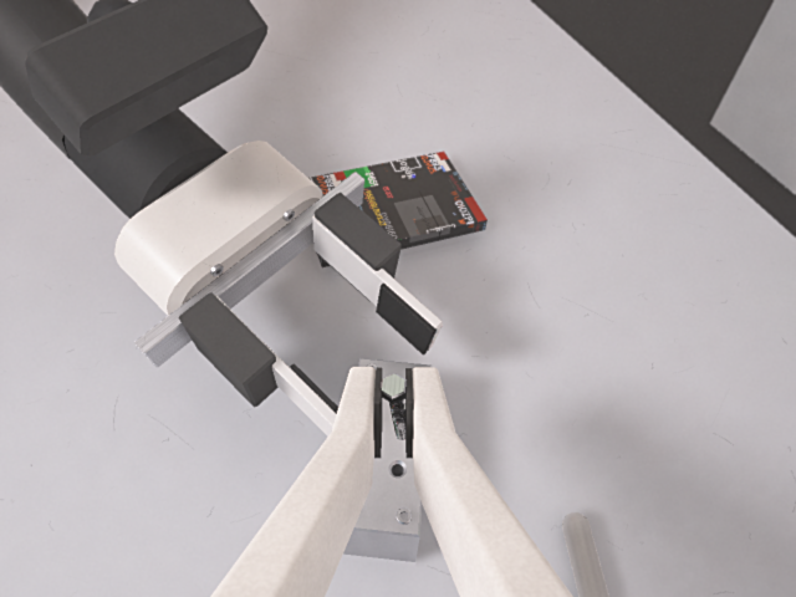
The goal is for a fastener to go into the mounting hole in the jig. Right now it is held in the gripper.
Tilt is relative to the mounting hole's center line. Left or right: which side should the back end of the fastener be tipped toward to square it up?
Right

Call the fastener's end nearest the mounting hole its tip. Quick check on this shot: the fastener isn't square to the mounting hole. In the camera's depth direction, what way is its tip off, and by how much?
Away from the camera, 3°

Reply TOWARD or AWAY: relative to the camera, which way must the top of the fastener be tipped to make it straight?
AWAY

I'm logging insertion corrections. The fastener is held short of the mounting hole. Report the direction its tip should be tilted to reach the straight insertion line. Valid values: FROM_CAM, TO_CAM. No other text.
TO_CAM

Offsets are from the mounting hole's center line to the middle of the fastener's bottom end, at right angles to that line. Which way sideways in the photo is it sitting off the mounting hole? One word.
right
